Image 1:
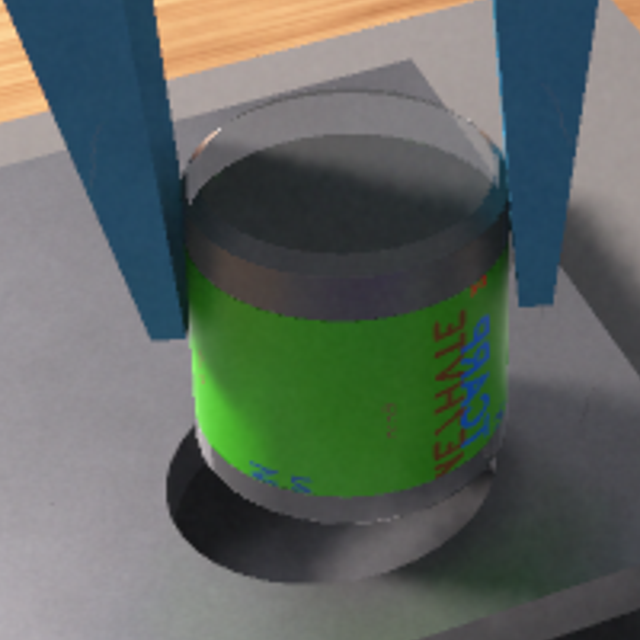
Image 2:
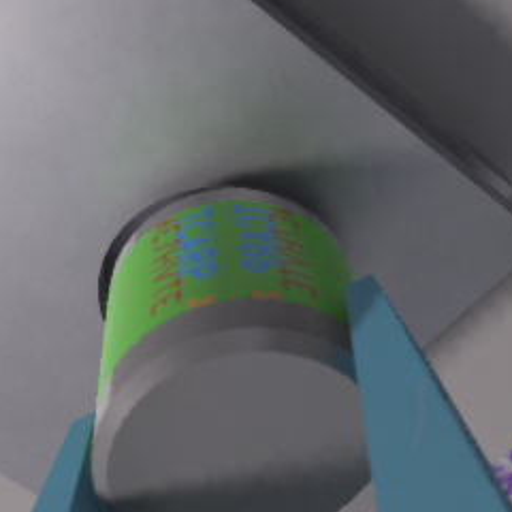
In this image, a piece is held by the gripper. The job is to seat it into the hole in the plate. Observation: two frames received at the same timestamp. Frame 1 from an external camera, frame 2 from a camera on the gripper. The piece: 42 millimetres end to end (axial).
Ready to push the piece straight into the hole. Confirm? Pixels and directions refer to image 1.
Not yet. Swing the piece's tail end 4.6° left, pivoting on its leading end. Shift the piece 3 mm left and 2 mm towards the camera. Then guide it straight in.
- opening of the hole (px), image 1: (331, 467)
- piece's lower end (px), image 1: (352, 430)
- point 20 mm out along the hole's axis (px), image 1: (314, 348)
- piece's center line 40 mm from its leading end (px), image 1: (346, 178)
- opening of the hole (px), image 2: (222, 296)
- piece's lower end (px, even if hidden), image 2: (230, 290)
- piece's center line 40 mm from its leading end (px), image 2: (250, 462)
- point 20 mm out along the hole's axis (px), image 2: (220, 373)
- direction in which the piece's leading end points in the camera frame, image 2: [-0.07, -0.34, 0.94]
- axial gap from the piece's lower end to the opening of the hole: 4 mm
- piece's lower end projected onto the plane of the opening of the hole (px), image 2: (230, 277)
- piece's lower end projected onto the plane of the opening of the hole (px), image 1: (355, 453)

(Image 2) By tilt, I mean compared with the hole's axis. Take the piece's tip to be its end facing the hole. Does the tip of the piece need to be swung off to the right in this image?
Yes.

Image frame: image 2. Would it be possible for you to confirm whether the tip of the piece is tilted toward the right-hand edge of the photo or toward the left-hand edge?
It is tilted toward the left-hand edge.
